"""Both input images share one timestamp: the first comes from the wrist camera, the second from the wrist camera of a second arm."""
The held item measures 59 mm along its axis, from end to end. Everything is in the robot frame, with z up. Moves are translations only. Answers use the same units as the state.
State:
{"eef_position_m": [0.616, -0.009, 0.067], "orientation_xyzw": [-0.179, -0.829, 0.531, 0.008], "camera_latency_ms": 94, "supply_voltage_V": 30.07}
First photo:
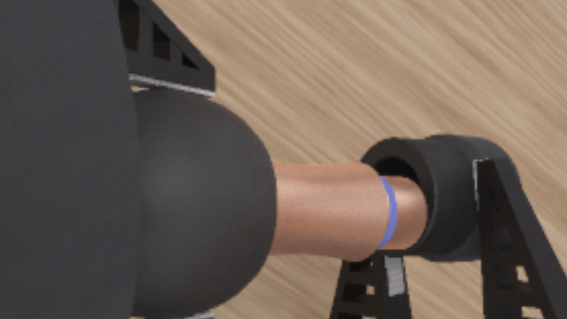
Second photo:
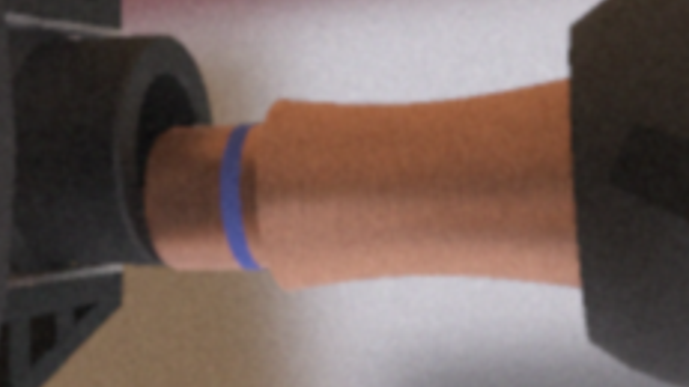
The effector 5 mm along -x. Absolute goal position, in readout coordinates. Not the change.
[0.611, -0.009, 0.067]
